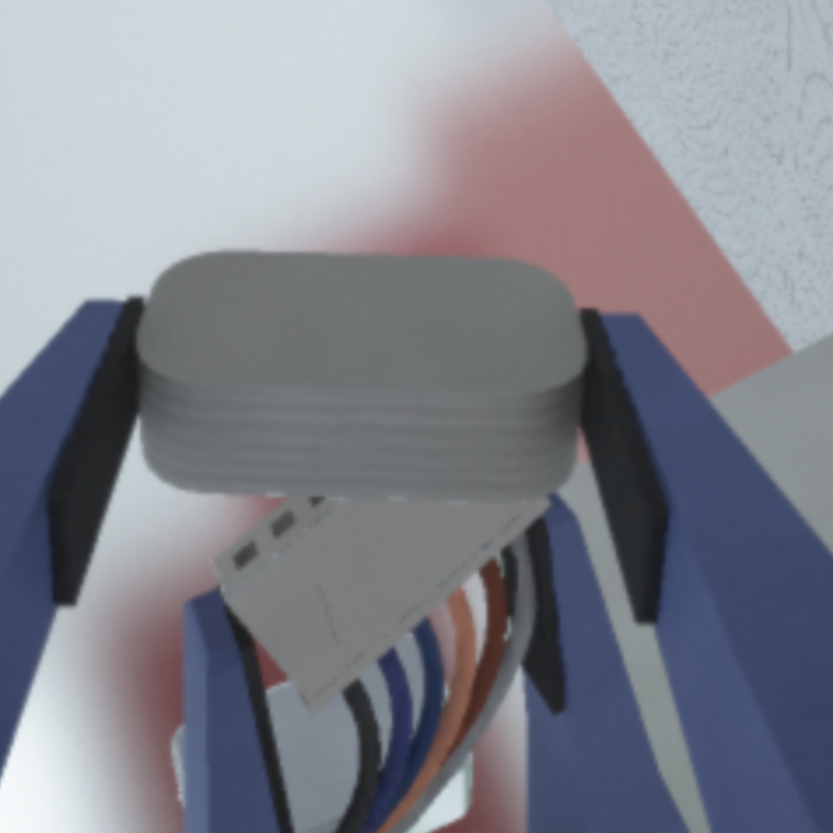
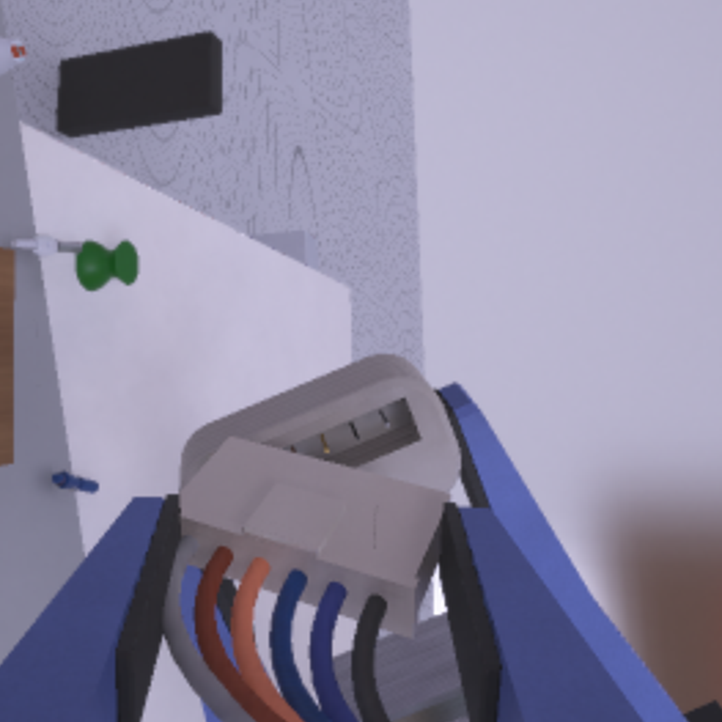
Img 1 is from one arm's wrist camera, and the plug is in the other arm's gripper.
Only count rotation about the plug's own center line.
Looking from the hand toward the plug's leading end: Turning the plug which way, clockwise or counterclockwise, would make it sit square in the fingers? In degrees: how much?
Clockwise, 2°
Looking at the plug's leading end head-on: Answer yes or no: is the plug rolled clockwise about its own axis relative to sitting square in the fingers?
Yes
